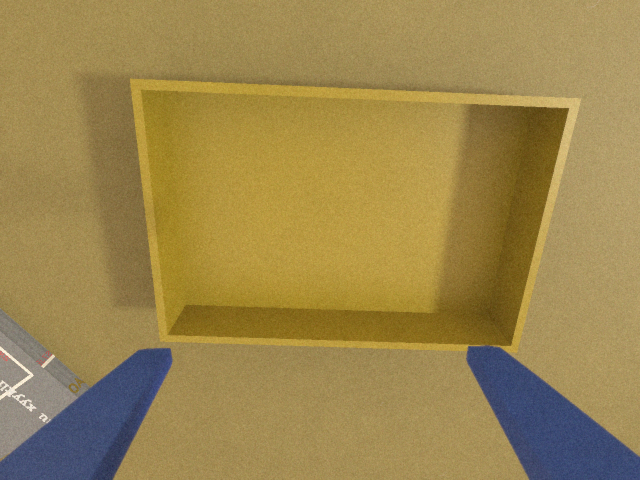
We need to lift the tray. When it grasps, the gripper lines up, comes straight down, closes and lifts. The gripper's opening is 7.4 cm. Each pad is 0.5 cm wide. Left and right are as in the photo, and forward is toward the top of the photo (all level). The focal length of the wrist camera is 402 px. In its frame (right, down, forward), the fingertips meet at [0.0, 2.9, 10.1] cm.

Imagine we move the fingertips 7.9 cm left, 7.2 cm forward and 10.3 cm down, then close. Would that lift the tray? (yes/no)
no

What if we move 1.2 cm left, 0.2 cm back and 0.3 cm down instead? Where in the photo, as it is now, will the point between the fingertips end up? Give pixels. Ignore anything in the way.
[271, 354]

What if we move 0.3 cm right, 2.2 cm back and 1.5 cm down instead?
[330, 384]

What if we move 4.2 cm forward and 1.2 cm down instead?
[319, 178]
